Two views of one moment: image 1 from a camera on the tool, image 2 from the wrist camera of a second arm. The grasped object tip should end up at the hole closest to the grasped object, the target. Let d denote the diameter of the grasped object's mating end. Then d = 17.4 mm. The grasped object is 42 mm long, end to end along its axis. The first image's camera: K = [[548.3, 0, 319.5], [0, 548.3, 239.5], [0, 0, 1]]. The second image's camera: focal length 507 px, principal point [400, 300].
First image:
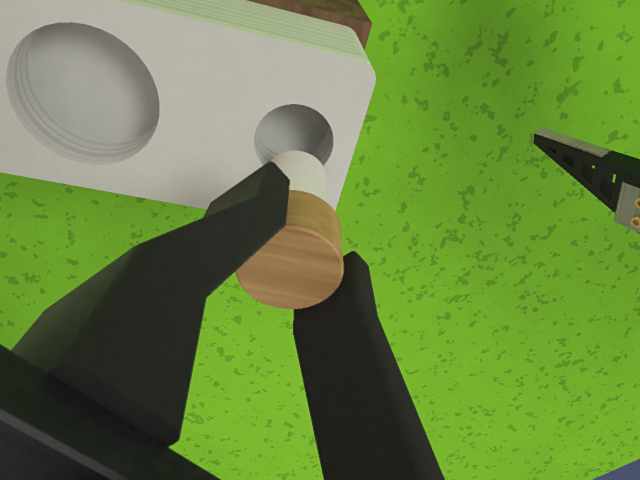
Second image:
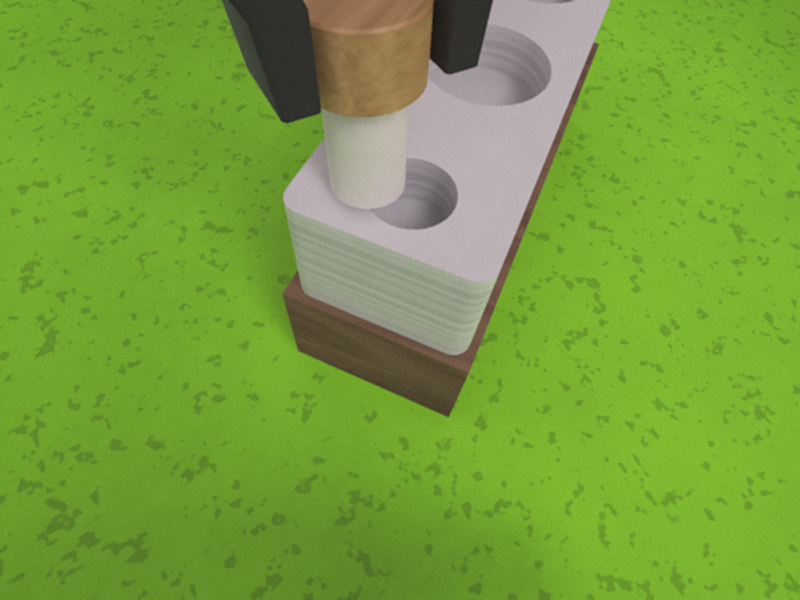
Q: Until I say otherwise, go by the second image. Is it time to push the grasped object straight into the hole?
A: Not yet. Tilt the grasped object's back end 2 degrees right and 4 degrees closer to the camera, pivoting on its tip. Move the grasped object 10.3 mm right. Then guide it straight in.
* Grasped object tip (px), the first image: [295, 177]
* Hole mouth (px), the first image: [293, 142]
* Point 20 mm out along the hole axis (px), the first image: [296, 175]
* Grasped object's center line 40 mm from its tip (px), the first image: [289, 267]
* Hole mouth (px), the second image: [411, 192]
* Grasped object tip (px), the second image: [367, 182]
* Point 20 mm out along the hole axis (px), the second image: [418, 124]
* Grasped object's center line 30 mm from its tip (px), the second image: [362, 59]
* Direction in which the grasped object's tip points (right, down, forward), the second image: [-0.02, 0.57, 0.82]
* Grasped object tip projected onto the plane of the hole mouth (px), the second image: [367, 185]
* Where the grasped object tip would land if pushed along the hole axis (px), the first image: [295, 175]
